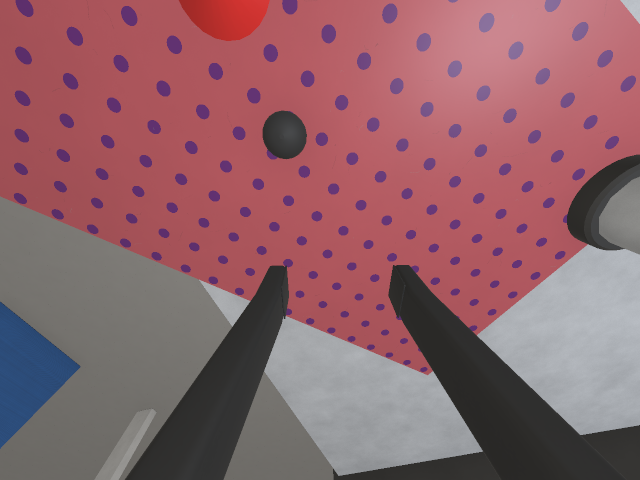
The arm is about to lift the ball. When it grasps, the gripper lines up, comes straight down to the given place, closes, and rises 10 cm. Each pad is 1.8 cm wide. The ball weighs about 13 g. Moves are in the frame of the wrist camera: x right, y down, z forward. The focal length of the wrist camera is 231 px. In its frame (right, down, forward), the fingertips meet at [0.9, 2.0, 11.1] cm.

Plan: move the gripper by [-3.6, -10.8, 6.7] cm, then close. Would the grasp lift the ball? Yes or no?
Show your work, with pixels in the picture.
Open fingertips: [253, 125] and [317, 125]
Their height above the table: 2.0 cm
Way in: clear.
The fingers overlap it by 1.5 cm from their tips.
Width at the pads: 3.3 cm
Once gripped, the pads press on it about 10° from head-on.
Weight: about 13 g
Center of mass: [284, 135], 0.7 cm horizontally from the middle of where it's gripped
The pads can hold that.
Answer: Yes

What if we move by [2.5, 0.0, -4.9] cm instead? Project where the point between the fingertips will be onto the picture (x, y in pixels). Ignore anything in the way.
[449, 313]

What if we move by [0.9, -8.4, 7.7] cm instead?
[342, 160]
